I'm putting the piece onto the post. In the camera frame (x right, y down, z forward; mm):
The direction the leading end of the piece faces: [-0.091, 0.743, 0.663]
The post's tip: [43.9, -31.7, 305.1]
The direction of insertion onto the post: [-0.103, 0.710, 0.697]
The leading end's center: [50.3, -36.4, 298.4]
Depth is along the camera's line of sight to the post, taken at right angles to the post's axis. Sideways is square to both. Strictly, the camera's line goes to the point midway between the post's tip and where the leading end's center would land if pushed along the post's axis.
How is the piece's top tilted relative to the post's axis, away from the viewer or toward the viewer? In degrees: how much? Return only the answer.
Away, 2°

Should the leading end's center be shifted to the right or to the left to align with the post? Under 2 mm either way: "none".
Left

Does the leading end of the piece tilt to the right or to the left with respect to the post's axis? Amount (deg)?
Right, 1°
